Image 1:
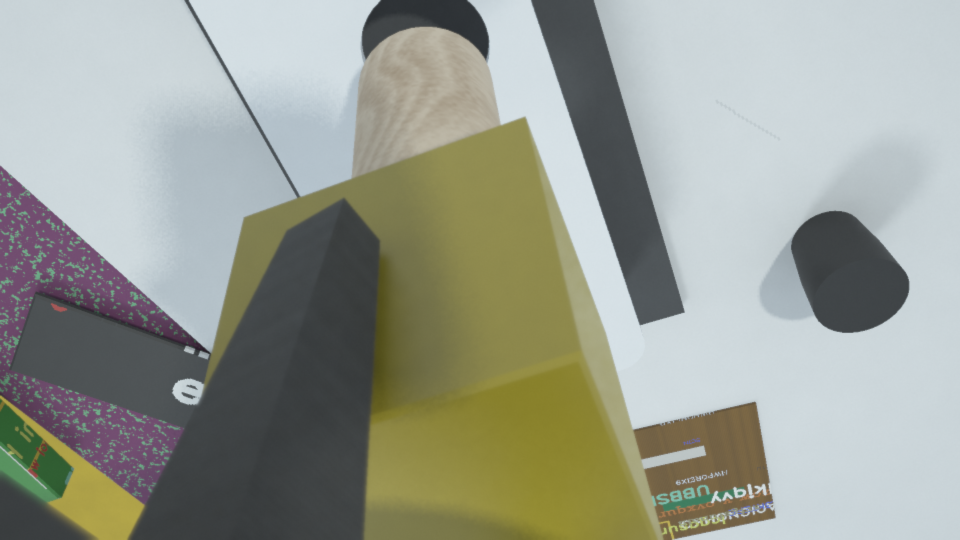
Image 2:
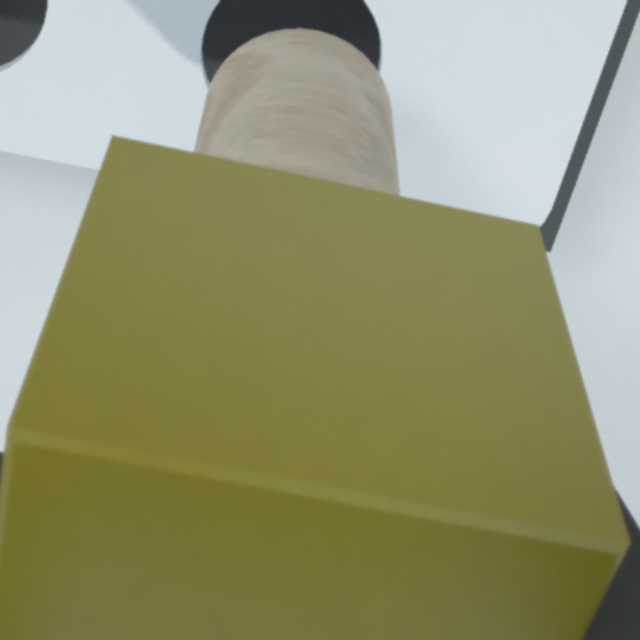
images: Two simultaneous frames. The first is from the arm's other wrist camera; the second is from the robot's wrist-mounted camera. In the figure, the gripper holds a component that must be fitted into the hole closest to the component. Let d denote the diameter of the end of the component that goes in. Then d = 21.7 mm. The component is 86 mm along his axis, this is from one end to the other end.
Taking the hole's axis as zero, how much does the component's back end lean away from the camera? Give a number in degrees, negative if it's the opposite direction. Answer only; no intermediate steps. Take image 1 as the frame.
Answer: 1

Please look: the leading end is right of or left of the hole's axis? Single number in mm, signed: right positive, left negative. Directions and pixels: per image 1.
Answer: 0.4

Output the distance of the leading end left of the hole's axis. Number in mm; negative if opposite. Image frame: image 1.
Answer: -0.4

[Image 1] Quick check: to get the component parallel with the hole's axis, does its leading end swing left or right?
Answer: Right

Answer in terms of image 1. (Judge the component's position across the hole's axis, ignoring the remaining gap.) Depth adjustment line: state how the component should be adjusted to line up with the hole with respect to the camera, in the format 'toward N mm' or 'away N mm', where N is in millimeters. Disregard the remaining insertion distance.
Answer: away 0.8 mm

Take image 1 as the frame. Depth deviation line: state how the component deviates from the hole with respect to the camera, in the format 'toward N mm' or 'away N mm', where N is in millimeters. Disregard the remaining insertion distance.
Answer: toward 0.8 mm
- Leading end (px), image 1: (425, 91)
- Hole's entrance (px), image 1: (425, 48)
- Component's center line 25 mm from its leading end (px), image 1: (430, 172)
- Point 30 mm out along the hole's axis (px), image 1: (421, 125)
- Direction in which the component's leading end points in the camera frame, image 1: [-0.07, -0.61, 0.79]
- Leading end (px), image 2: (297, 121)
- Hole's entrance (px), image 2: (291, 58)
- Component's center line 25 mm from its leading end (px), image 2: (291, 222)
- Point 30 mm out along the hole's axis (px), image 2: (295, 150)
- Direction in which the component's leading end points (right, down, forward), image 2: [0.03, -0.57, 0.82]
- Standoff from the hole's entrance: 19.5 mm
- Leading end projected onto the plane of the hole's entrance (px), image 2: (295, 64)
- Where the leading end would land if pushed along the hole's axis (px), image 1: (427, 44)

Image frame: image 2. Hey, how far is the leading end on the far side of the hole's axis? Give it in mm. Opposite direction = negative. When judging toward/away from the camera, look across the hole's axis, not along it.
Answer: 0.8
